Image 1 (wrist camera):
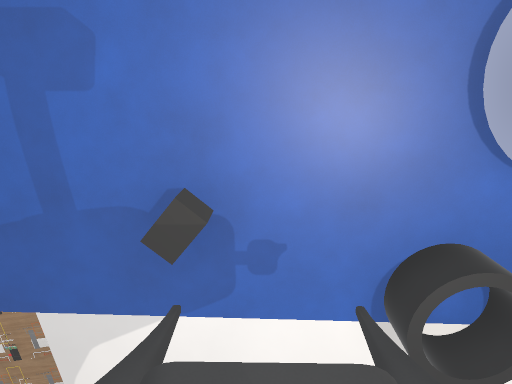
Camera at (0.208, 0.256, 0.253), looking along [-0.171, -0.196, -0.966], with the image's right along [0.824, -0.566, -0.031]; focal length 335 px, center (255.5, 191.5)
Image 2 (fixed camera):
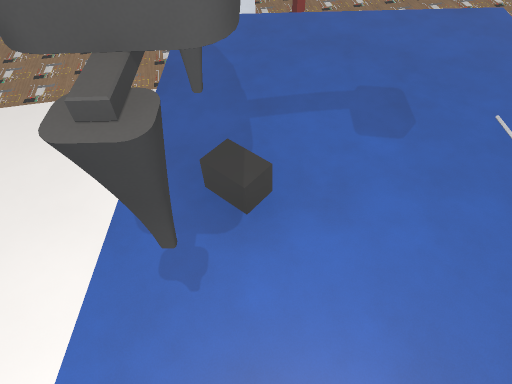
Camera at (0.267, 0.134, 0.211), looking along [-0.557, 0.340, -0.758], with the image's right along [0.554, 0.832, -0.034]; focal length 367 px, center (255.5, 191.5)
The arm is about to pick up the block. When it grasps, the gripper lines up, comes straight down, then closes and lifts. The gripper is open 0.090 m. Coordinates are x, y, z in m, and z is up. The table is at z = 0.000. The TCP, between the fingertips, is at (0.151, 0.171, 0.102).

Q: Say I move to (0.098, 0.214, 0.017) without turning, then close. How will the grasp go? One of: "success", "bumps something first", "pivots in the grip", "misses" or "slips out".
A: success

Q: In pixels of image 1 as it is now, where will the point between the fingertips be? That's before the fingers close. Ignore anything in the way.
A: (178, 234)

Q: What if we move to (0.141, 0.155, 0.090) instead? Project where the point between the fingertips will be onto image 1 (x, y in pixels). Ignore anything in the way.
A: (268, 325)

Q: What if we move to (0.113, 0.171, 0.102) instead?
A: (209, 343)
